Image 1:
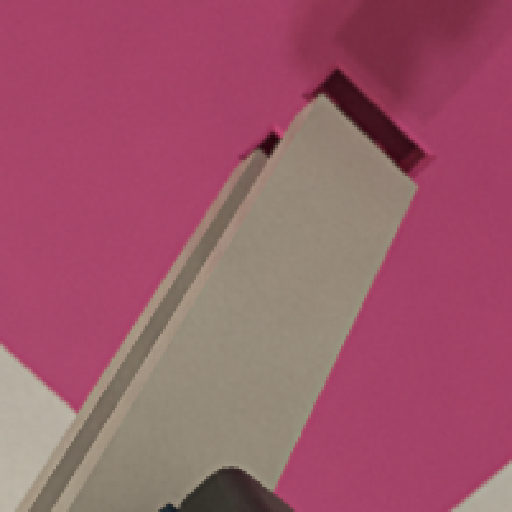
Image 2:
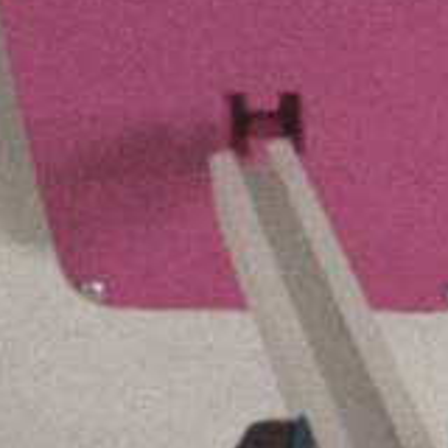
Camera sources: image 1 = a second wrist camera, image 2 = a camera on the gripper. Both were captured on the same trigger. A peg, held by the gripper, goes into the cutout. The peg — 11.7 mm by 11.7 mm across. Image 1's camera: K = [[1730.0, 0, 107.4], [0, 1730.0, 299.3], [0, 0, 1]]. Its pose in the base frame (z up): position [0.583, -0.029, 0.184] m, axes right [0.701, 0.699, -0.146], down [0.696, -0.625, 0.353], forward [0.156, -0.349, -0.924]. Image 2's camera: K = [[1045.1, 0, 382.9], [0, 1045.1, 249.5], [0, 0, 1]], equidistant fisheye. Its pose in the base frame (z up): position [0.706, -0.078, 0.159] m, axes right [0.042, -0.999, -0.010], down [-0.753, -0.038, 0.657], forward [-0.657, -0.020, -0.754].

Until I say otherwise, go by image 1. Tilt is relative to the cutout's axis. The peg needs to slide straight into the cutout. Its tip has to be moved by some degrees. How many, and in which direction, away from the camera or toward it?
15 degrees, away from the camera.

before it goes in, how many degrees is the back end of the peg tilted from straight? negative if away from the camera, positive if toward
-15°

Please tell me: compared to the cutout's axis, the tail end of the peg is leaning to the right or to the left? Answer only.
left

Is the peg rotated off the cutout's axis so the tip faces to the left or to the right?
right

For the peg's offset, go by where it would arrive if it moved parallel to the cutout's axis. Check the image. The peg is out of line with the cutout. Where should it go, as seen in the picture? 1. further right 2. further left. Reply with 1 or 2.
1

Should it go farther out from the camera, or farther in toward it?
Farther out from the camera, 1.3 mm.

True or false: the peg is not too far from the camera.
True

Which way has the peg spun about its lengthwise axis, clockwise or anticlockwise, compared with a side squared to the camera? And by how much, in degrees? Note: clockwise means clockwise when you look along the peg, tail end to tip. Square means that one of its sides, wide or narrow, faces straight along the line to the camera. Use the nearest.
clockwise, 18 deg
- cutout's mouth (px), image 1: (337, 156)
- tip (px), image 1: (324, 177)
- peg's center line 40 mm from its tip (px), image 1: (168, 457)
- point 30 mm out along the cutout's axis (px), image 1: (328, 262)
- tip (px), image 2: (252, 179)
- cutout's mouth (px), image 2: (261, 127)
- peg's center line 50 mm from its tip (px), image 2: (358, 435)
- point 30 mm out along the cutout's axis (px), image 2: (239, 255)
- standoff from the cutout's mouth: 11.4 mm
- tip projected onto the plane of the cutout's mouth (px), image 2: (259, 135)
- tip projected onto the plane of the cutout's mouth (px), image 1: (328, 142)
